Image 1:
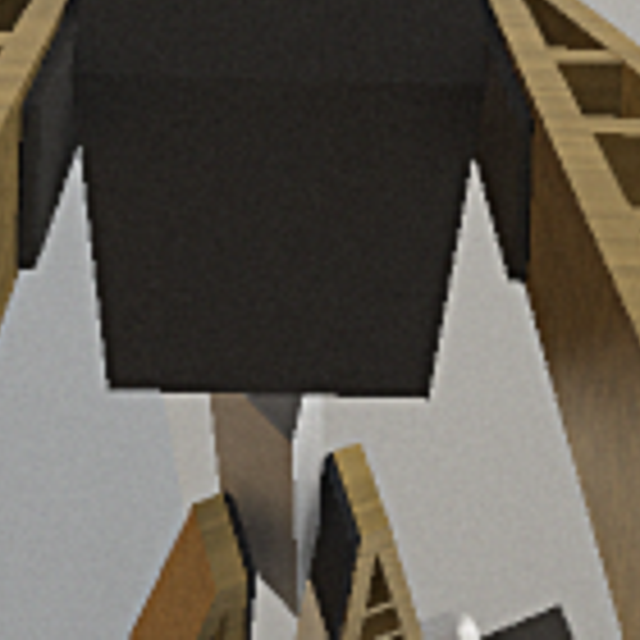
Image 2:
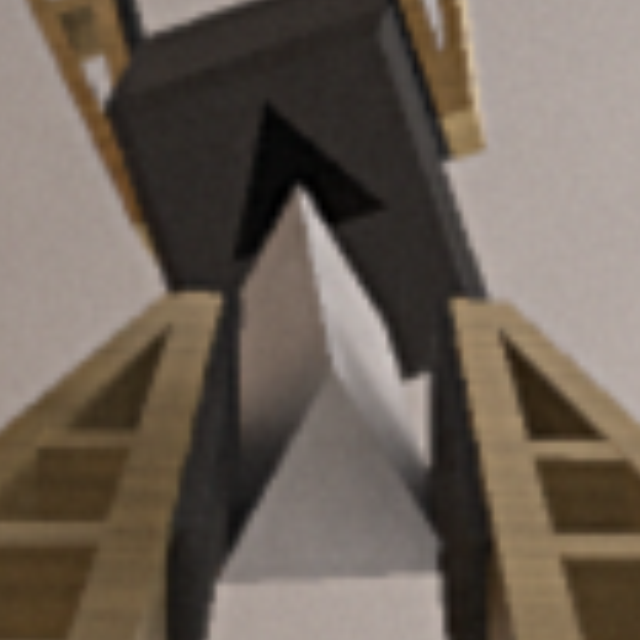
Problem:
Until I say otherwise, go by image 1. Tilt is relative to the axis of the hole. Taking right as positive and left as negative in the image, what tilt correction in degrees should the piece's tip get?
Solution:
2°

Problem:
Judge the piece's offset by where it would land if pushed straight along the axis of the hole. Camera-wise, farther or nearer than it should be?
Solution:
Farther

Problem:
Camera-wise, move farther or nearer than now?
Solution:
Nearer

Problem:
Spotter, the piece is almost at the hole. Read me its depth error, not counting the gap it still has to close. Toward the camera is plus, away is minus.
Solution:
-2 mm
